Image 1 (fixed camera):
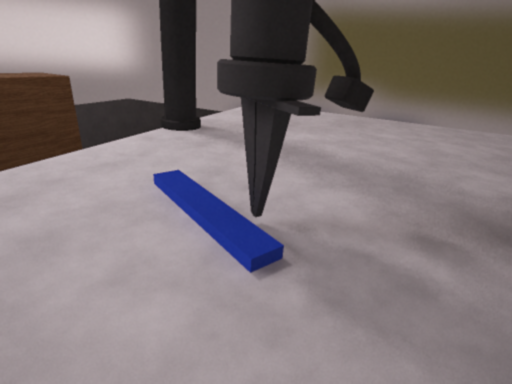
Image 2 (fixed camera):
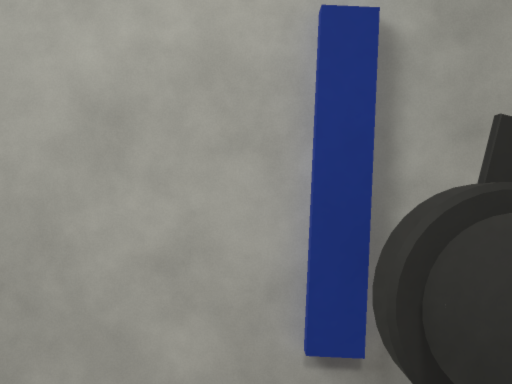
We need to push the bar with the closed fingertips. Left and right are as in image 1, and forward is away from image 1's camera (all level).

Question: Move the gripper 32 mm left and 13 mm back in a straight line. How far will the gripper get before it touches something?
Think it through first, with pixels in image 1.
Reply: Path of the gripper's tip: (256, 215) to (223, 219)
Height above the table: 10 mm to 10 mm
After 13 mm, a finger hits the bar at (243, 216).
Answer: About 13 mm
